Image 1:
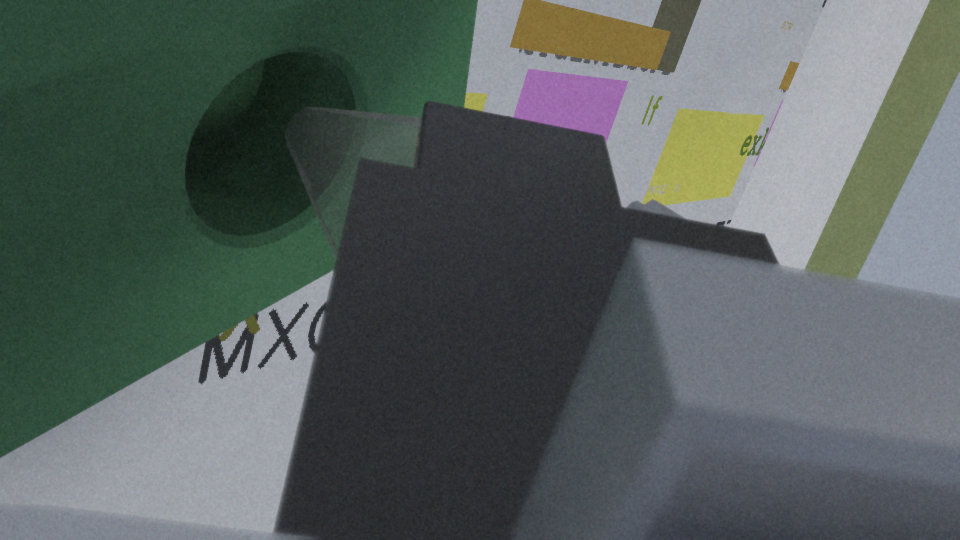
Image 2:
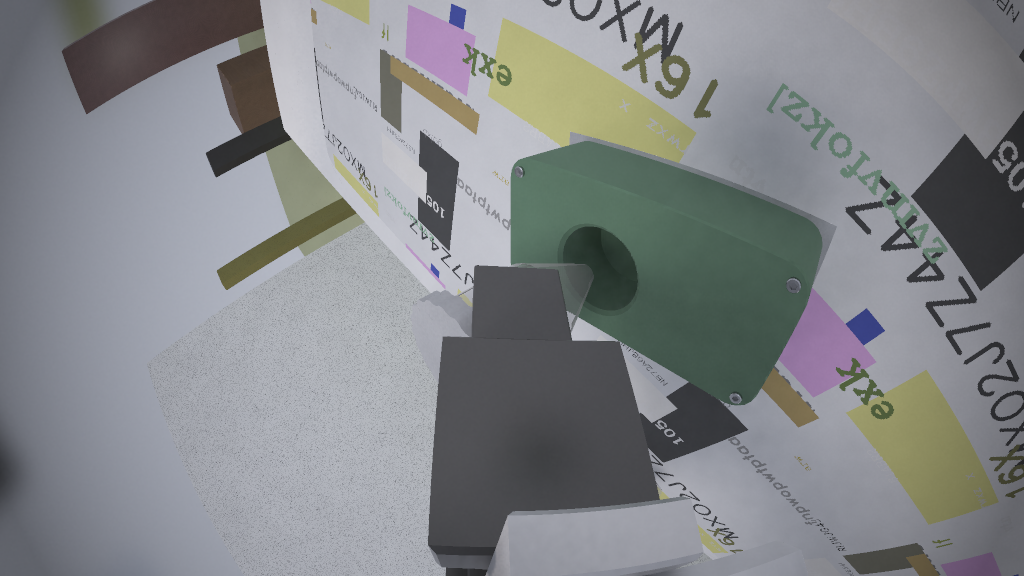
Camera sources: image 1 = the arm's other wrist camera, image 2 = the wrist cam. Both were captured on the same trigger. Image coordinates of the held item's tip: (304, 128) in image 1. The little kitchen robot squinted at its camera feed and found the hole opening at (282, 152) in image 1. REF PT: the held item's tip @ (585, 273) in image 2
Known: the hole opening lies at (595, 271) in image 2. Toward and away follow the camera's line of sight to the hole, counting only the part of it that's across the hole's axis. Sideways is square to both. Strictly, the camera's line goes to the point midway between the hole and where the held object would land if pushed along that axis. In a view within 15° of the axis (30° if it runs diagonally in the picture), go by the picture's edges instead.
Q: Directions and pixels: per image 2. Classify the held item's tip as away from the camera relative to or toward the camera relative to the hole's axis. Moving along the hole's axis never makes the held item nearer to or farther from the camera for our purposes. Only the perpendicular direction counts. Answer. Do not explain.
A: away

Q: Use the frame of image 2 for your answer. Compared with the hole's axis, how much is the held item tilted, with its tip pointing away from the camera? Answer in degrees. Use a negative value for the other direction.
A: 0.0
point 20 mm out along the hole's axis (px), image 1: (372, 222)
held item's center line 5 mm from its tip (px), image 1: (326, 144)
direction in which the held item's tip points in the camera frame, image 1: [-0.72, -0.54, 0.43]
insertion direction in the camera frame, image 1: [-0.72, -0.54, 0.43]
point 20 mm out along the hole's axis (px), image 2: (557, 297)
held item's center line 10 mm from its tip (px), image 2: (566, 285)
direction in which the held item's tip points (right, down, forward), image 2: [0.71, -0.42, 0.57]
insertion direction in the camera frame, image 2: [0.71, -0.42, 0.57]
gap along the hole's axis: 0 mm
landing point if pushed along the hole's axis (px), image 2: (585, 273)
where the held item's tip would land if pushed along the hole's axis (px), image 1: (304, 128)
